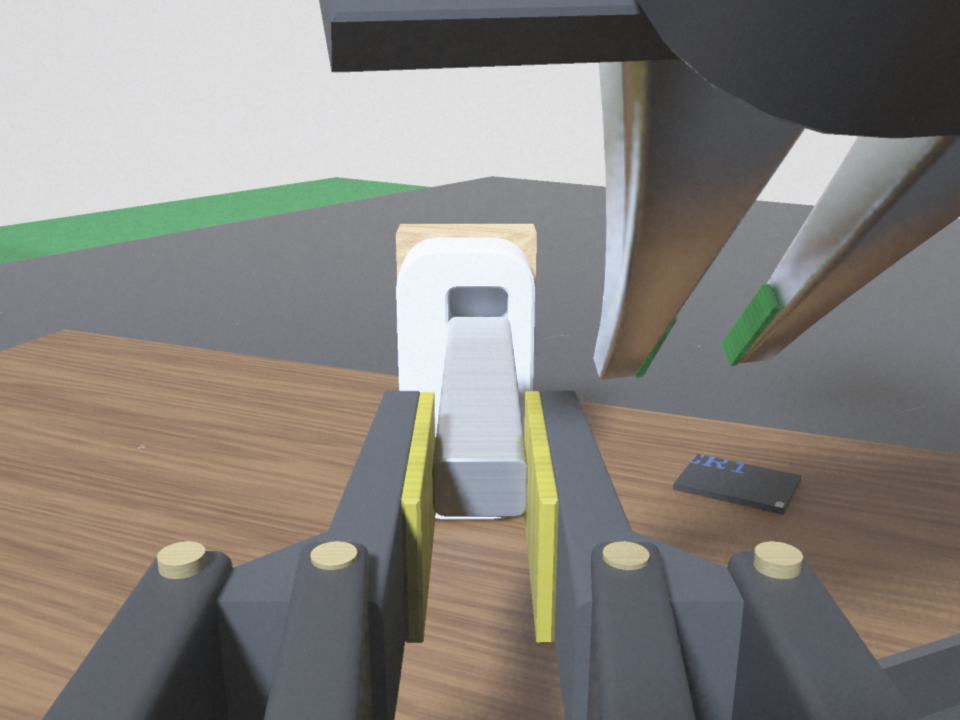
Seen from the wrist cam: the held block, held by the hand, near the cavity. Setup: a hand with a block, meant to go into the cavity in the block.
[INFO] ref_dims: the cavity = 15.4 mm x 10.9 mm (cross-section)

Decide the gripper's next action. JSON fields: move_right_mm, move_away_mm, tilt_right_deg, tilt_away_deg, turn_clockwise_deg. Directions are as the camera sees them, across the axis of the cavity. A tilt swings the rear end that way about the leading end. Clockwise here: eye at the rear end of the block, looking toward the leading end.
{"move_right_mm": -0.3, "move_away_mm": 0.3, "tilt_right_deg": 0, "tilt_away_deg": 0, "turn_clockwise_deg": 0}
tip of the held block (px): (479, 337)
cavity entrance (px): (478, 309)
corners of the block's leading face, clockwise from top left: (448, 316), (510, 316), (510, 357), (448, 357)
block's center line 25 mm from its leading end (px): (479, 373)
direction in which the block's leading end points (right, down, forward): [0.00, -0.32, 0.95]
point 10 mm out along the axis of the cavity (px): (478, 320)
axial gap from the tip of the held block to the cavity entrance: 24.4 mm
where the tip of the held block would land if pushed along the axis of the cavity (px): (479, 308)
